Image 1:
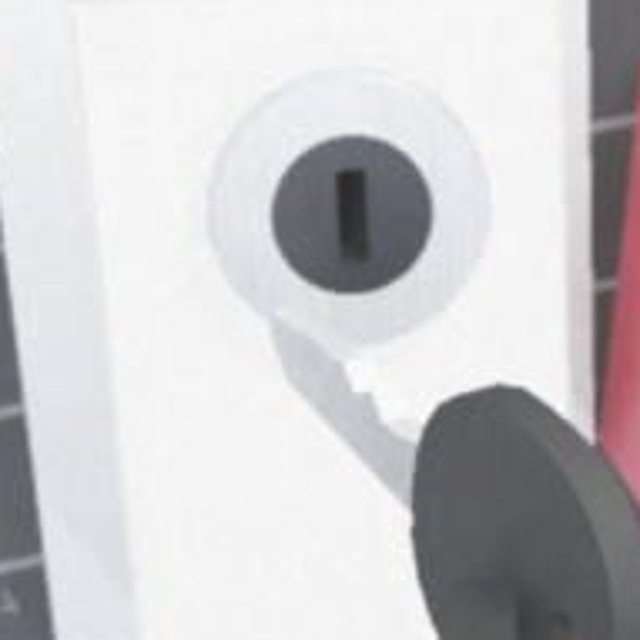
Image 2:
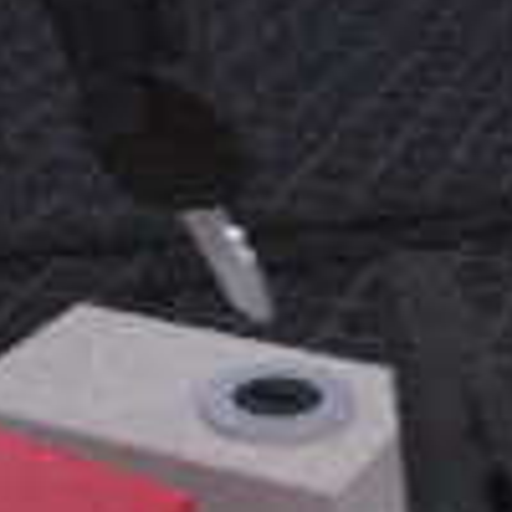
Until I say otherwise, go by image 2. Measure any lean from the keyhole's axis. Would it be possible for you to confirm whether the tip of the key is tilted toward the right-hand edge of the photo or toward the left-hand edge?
It is tilted toward the right-hand edge.
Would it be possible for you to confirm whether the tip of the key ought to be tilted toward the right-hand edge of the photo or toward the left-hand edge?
It ought to be tilted toward the left-hand edge.
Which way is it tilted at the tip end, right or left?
right
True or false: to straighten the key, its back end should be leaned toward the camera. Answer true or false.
false
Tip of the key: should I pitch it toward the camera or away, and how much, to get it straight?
Toward, 14°
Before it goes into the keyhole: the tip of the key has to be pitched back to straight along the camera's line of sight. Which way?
Toward the lens
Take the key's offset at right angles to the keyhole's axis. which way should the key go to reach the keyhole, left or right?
right
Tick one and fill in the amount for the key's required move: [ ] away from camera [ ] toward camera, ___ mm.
Toward camera, 8 mm
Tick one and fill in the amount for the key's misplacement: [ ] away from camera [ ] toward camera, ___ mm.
Away from camera, 8 mm
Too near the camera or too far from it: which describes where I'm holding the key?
Too far from it.
